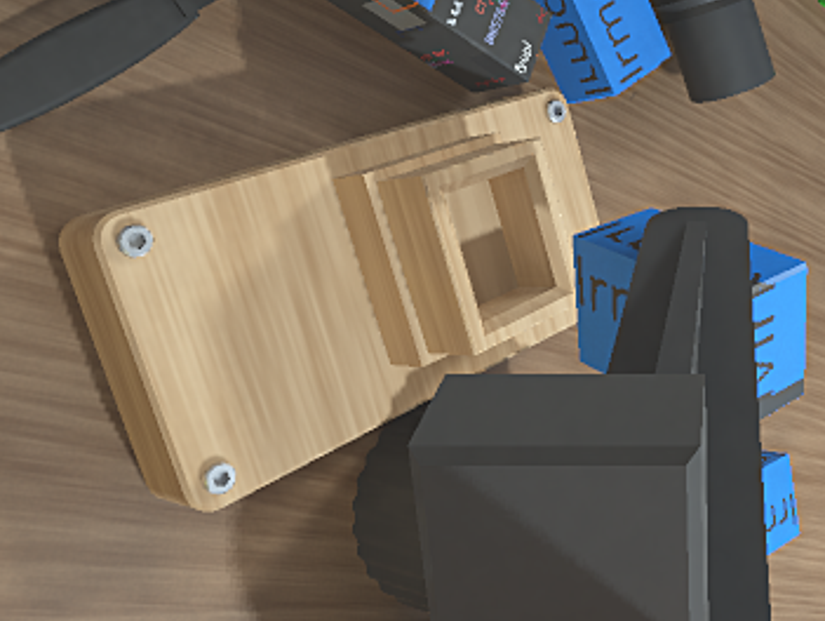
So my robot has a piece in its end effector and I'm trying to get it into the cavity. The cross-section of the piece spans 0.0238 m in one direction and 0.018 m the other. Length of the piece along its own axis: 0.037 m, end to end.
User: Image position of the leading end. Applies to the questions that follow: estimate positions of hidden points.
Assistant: (613,282)
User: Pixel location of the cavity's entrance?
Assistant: (509,242)
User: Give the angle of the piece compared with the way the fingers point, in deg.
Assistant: 47 deg
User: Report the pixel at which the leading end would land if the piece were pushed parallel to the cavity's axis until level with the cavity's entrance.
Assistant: (530,283)
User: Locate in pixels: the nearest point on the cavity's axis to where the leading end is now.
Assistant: (592,238)
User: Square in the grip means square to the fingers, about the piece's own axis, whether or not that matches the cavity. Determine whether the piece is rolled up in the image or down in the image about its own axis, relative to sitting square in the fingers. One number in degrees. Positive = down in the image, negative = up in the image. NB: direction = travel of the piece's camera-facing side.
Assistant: 0
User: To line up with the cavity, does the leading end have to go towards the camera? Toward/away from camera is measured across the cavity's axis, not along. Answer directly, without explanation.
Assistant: yes
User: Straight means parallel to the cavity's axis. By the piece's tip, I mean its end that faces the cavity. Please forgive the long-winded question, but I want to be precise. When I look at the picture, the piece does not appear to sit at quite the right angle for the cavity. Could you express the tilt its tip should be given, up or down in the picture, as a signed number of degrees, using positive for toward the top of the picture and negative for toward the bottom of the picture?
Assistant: -17°
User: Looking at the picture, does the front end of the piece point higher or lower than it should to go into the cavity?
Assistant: higher
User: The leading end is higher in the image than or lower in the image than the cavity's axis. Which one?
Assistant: lower
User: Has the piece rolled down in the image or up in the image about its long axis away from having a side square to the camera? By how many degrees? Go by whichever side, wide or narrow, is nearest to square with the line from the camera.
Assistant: down, 35 deg
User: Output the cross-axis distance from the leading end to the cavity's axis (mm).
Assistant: 9 mm
